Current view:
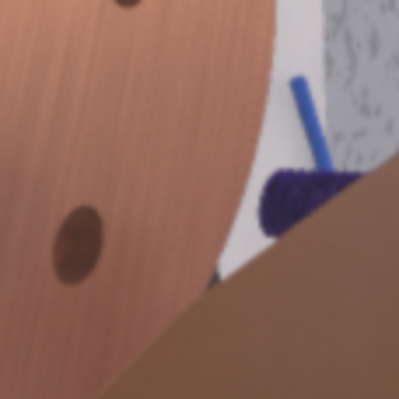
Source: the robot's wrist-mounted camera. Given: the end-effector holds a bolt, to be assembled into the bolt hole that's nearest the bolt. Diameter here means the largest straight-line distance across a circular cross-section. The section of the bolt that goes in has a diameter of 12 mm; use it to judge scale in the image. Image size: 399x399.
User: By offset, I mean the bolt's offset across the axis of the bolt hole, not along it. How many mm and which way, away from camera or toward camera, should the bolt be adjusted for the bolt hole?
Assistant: 11 mm toward the camera.
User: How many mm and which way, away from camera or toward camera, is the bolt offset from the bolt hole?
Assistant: 11 mm away from the camera.
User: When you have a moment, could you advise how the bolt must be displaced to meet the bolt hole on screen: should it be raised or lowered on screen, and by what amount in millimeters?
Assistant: Lowered, 7 mm
